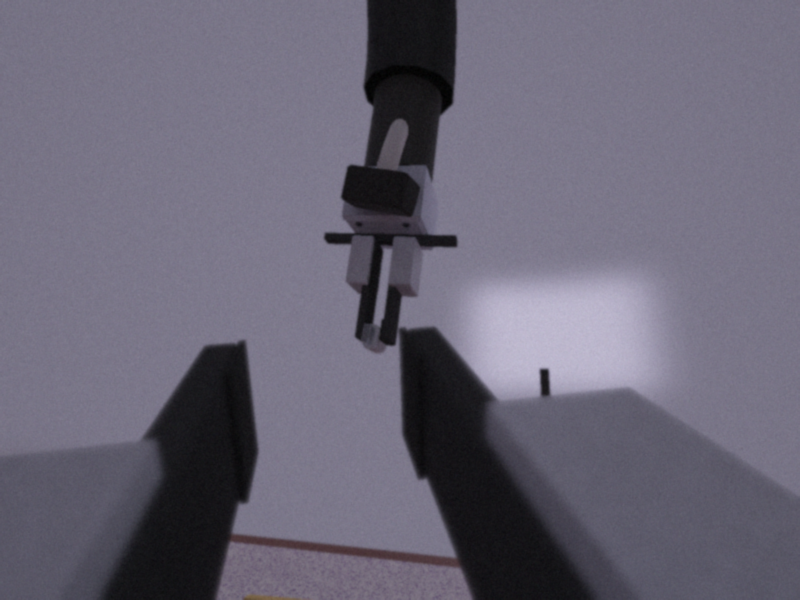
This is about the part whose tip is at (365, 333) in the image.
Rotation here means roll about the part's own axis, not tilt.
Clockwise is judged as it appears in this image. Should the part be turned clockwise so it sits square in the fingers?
no

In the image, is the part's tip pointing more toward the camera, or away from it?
toward

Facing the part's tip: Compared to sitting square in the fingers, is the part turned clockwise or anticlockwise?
clockwise
